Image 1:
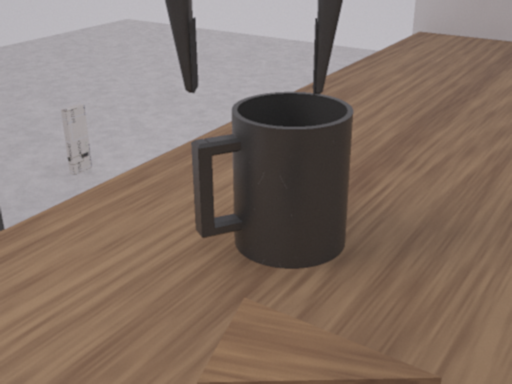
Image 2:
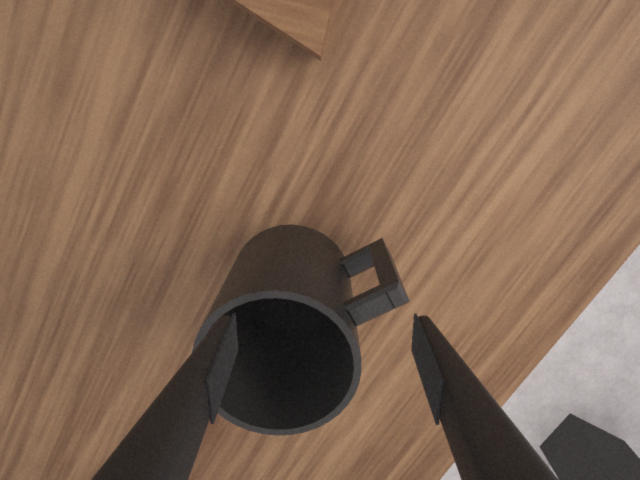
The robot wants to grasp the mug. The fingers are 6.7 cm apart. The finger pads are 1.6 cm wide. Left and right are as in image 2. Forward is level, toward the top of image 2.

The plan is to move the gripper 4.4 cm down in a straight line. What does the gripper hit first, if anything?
The mug
